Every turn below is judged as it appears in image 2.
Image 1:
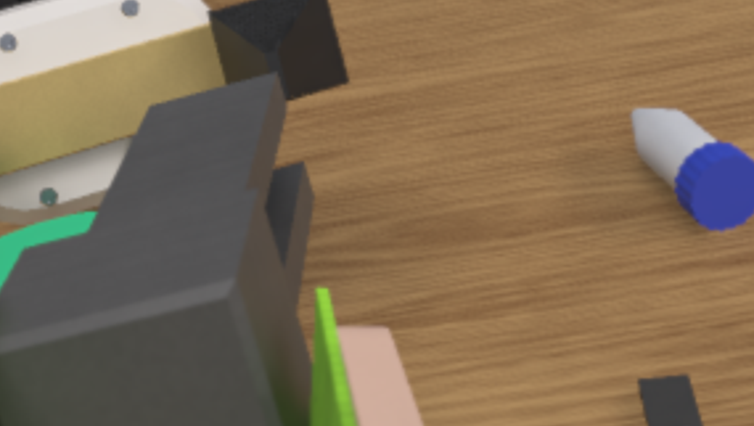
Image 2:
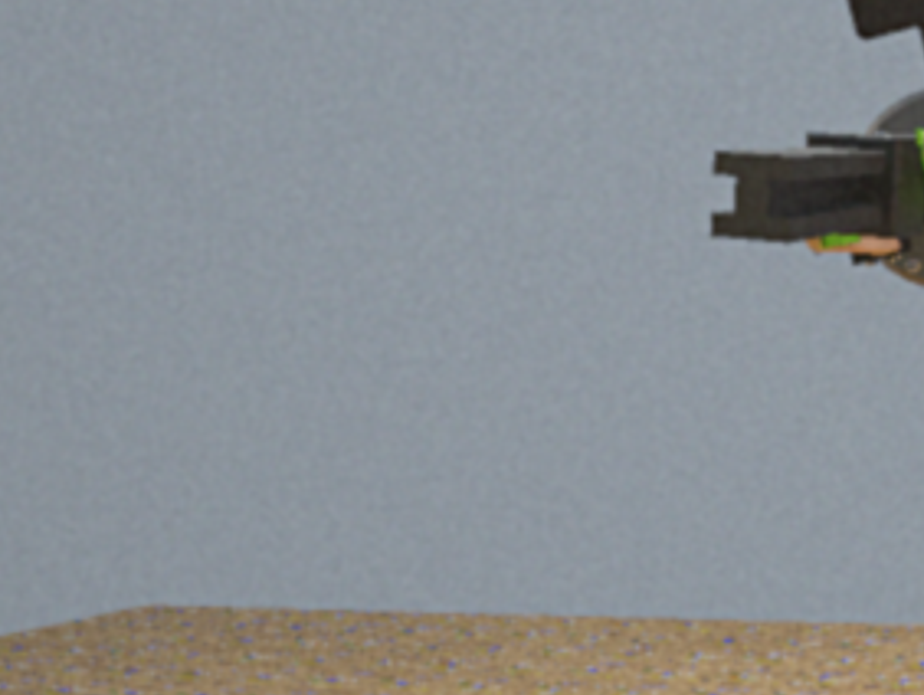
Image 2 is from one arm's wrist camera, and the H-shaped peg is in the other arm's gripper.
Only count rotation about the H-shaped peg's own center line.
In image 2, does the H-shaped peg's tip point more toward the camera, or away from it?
Toward

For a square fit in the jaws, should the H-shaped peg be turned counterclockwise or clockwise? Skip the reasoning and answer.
Counterclockwise

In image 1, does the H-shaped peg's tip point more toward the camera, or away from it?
Away

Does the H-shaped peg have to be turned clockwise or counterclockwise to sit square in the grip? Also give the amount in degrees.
19 degrees counterclockwise
